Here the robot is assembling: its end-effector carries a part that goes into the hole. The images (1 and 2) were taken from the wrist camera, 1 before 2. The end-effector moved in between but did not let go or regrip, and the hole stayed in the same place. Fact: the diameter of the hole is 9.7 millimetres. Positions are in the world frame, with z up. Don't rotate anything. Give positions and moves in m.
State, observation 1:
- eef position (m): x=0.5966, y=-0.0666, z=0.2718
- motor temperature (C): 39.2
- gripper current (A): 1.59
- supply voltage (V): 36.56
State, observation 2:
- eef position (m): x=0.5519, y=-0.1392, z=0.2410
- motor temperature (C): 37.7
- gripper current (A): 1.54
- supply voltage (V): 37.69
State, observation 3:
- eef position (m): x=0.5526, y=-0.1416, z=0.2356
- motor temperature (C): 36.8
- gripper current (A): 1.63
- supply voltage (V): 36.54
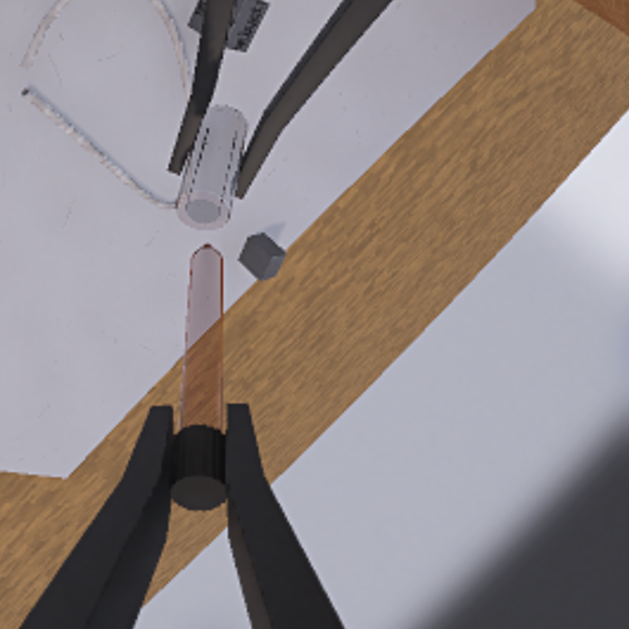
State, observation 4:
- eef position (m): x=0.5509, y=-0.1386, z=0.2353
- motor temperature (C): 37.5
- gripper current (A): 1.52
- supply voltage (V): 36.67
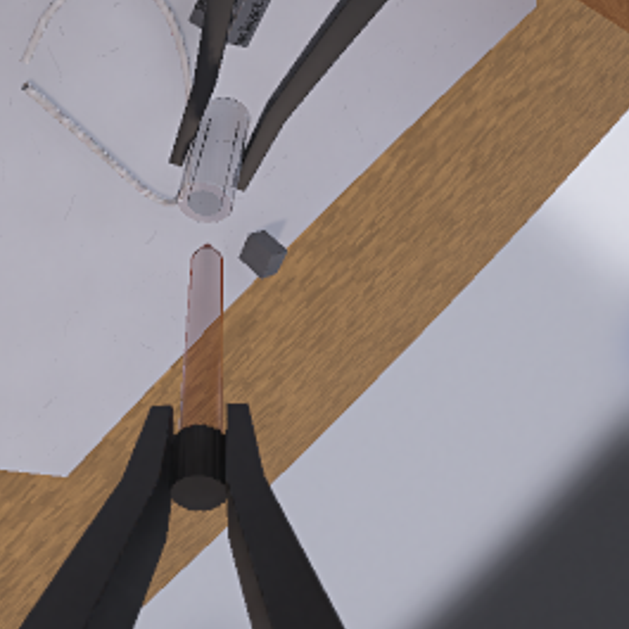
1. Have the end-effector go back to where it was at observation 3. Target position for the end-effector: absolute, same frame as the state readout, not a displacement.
x=0.5526, y=-0.1416, z=0.2356
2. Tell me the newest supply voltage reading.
36.67 V
